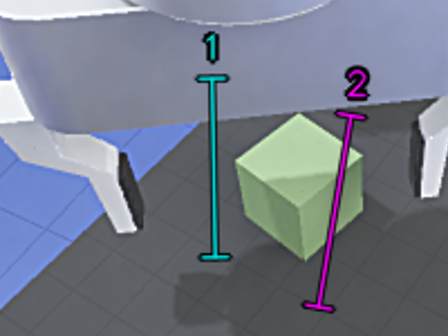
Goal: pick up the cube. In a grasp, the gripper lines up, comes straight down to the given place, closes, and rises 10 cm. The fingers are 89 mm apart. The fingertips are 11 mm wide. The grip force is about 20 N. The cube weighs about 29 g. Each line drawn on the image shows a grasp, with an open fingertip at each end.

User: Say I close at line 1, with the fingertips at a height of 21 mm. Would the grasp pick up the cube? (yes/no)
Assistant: no
